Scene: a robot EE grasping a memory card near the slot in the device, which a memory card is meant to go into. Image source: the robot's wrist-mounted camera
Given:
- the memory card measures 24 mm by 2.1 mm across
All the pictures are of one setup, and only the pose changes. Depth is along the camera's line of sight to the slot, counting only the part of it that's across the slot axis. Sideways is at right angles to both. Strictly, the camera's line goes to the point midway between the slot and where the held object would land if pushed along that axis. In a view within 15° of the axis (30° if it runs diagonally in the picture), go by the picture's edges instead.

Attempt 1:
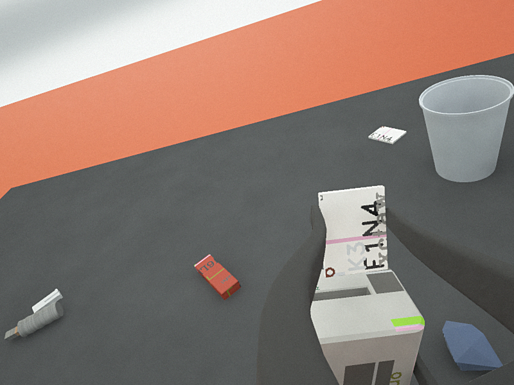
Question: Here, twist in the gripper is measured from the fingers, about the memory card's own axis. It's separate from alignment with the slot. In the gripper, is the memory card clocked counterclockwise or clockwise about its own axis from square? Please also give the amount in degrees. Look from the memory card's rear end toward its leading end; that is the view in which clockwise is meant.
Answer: counterclockwise, 8.5°
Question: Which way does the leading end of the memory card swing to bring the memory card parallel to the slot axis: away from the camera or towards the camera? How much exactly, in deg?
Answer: away, 17.8°
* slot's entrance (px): [337, 293]
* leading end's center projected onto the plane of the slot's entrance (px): [353, 295]

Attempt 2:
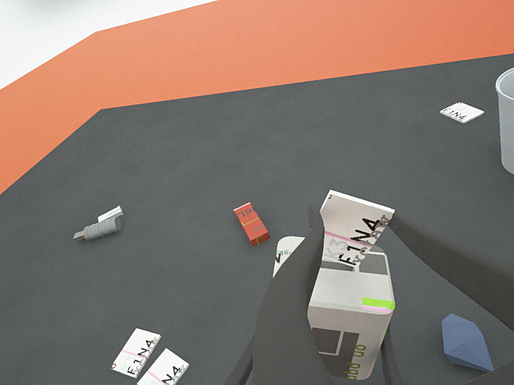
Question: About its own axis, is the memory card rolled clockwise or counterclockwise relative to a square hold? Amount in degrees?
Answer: clockwise, 6.4°
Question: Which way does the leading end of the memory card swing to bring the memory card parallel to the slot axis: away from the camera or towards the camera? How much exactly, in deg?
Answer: towards, 0.1°
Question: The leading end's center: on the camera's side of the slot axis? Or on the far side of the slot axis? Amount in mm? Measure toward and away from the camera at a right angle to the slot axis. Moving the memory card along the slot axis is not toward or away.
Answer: camera's side, 2.8 mm
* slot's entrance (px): [322, 263]
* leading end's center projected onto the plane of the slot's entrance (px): [327, 269]

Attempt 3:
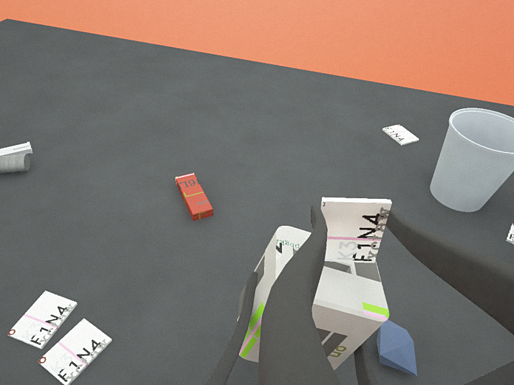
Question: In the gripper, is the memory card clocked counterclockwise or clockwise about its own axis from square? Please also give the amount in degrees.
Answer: 0.0°
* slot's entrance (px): [323, 261]
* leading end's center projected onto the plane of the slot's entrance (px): [339, 266]

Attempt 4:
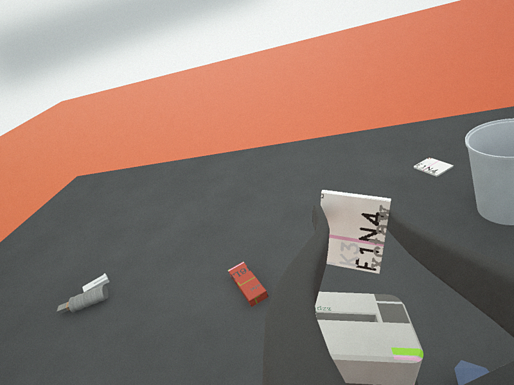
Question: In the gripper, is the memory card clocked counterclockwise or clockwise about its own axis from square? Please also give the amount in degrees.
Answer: clockwise, 16.2°
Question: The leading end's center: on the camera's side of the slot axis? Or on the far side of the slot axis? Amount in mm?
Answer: camera's side, 2.6 mm
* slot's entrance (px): [346, 316]
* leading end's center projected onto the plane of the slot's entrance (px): [339, 319]

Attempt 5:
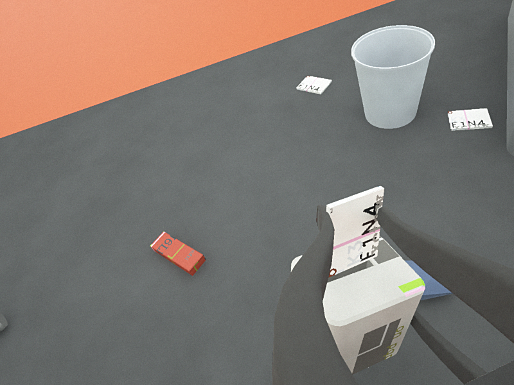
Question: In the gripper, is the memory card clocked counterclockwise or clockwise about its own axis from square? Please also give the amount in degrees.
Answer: counterclockwise, 29.8°
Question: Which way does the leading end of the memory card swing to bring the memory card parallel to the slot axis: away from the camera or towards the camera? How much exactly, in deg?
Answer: away, 7.1°
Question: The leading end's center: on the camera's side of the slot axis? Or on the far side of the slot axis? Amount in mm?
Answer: camera's side, 6.0 mm
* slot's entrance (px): [345, 270]
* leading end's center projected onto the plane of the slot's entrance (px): [348, 282]

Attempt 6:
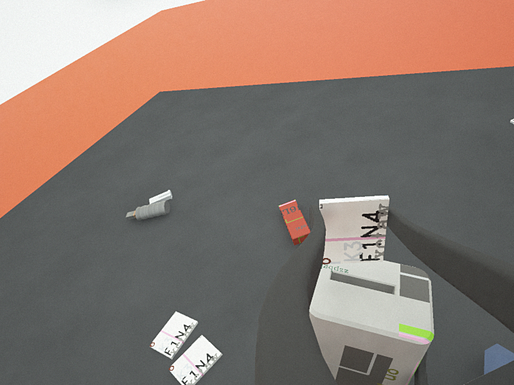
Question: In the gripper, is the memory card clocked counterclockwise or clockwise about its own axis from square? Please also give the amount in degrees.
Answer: clockwise, 0.1°
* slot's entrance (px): [362, 282]
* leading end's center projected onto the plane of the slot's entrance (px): [347, 278]

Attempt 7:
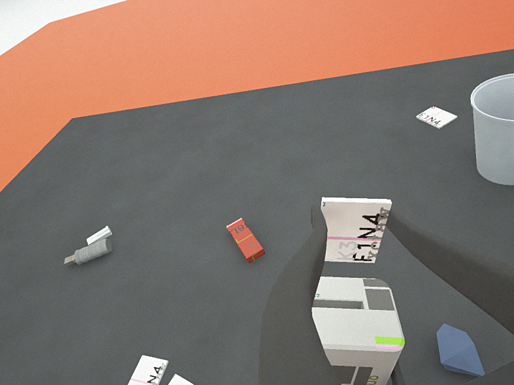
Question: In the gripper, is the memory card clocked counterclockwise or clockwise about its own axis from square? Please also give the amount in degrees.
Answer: 0.0°
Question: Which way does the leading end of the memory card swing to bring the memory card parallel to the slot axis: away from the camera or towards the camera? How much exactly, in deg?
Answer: 0.0°
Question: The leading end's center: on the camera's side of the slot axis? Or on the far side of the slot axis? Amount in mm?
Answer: 0.0 mm
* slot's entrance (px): [334, 303]
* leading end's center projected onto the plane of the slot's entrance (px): [334, 303]

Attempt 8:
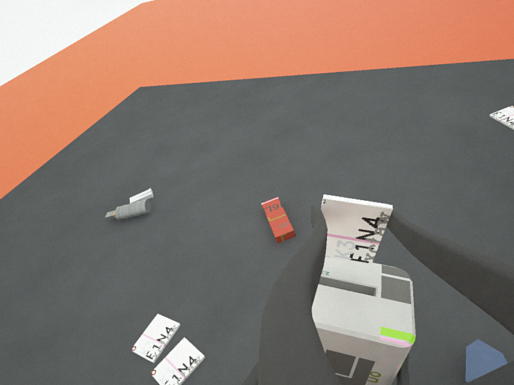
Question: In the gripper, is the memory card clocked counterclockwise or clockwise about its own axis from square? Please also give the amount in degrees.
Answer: clockwise, 8.2°
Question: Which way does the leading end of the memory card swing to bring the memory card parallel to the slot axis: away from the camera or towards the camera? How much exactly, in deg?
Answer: towards, 1.4°
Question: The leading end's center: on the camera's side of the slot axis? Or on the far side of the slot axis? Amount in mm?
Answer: far side, 5.8 mm
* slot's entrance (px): [343, 284]
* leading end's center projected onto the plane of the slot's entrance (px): [338, 271]
